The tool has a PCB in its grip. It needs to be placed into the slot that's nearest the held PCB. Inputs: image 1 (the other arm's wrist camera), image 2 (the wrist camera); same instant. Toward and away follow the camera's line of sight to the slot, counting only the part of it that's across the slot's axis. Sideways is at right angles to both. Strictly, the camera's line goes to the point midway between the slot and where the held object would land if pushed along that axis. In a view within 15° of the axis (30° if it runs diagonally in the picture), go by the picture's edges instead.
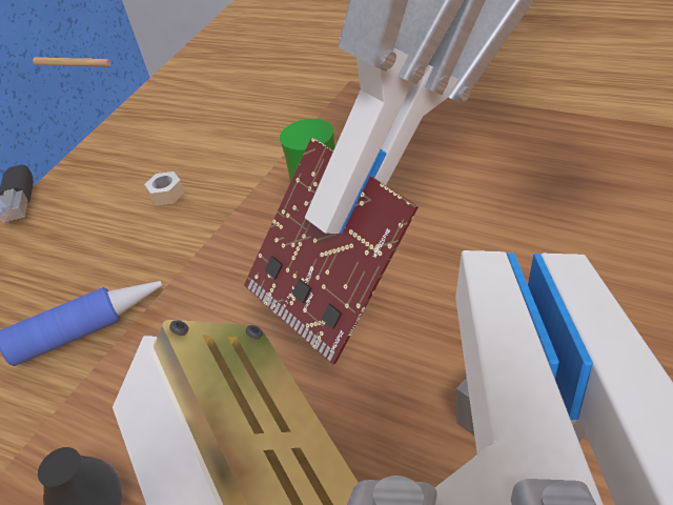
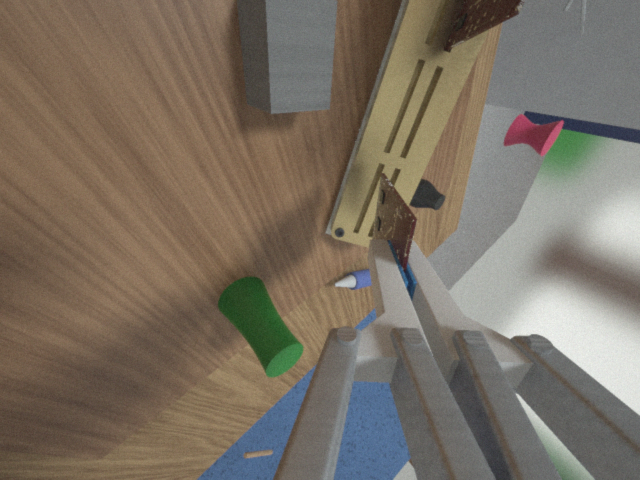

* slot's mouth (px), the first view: (257, 381)
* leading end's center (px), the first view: (287, 323)
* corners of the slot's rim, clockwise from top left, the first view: (227, 336), (236, 336), (291, 431), (281, 432)
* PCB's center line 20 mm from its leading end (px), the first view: (312, 271)
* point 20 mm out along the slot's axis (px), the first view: (281, 335)
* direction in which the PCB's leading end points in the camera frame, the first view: [-0.42, 0.85, 0.31]
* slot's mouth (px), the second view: (368, 200)
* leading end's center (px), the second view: (376, 214)
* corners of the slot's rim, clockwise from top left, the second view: (379, 162), (385, 164), (358, 233), (352, 232)
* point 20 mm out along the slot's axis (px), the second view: (374, 210)
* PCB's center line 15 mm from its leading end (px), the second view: (381, 226)
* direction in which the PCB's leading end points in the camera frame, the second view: [0.03, -0.48, 0.87]
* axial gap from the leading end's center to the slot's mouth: 25.4 mm
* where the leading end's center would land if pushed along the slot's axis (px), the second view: (368, 200)
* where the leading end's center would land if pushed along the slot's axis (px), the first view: (256, 381)
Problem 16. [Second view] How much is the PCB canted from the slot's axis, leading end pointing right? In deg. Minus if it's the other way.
4
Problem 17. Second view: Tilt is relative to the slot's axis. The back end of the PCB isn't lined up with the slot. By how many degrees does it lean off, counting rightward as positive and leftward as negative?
-4°
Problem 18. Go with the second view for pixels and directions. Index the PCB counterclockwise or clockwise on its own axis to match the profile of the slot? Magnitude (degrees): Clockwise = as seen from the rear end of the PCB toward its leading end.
15° clockwise
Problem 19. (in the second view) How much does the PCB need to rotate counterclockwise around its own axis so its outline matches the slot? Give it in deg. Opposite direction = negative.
-15
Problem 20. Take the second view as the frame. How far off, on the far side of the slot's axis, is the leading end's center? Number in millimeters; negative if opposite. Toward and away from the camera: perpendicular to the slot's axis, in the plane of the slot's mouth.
0.3
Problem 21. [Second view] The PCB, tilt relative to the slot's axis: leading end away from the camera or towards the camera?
towards
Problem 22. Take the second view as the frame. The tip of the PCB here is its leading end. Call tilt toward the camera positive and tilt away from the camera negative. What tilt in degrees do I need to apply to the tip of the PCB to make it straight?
-2°
